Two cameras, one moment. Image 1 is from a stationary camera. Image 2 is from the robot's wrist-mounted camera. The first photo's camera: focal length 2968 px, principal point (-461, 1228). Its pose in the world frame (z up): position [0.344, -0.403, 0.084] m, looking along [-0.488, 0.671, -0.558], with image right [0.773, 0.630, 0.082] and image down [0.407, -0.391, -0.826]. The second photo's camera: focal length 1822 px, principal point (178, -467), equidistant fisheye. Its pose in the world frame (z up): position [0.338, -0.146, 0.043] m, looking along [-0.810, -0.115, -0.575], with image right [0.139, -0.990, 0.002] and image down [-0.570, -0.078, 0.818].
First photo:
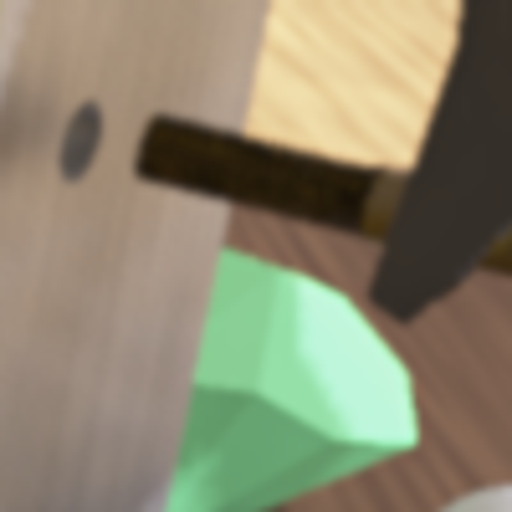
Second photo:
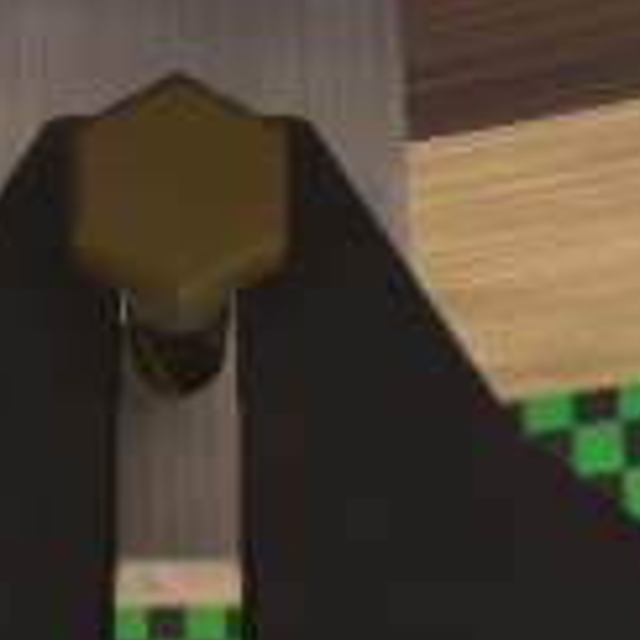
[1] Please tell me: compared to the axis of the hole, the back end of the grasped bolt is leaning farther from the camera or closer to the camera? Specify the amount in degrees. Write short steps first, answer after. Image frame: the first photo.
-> Tip at (147, 145)
20 mm back along its center line: (369, 202)
If it were straight, that would be at (359, 201)
The difference has a component of 13.1 px farther from the camera
At about 4.63 px/mm, that's 13.1 / 4.63 = 2.8 mm
Its back end leans asin(2.8 / 20) = 8° that way, so its tip points closer to the camera
Final answer: farther, 8°

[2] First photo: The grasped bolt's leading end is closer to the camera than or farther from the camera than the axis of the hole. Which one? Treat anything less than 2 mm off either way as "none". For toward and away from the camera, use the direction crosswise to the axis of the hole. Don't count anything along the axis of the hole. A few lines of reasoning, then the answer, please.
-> The first photo: tip at (147, 145), hole at (81, 142)
The second photo: tip at (178, 353), hole at (165, 352)
Let g be the gap along the axis, d the offset away from the first photo's camera, and s the offset downward in the first photo
s ≈ -1.1 mm
In the first photo it looks 5.5 mm out along the axis: 0.89 g + 0.46 d = 5.5
In the second photo it looks 0.7 mm across the axis (right is positive): -0.91 d - 0.41 s = 0.7
Solving: g = 6.3 mm, d = -0.3 mm
Final answer: none
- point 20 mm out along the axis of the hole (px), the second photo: (212, 296)
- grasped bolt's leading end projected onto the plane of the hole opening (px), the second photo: (165, 368)
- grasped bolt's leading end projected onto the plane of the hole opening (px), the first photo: (83, 129)

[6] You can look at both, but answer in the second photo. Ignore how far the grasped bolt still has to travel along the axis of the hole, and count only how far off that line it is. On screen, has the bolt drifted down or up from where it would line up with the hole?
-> Down

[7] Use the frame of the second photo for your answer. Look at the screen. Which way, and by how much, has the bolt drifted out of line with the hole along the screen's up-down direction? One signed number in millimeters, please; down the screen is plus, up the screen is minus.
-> +1.1 mm
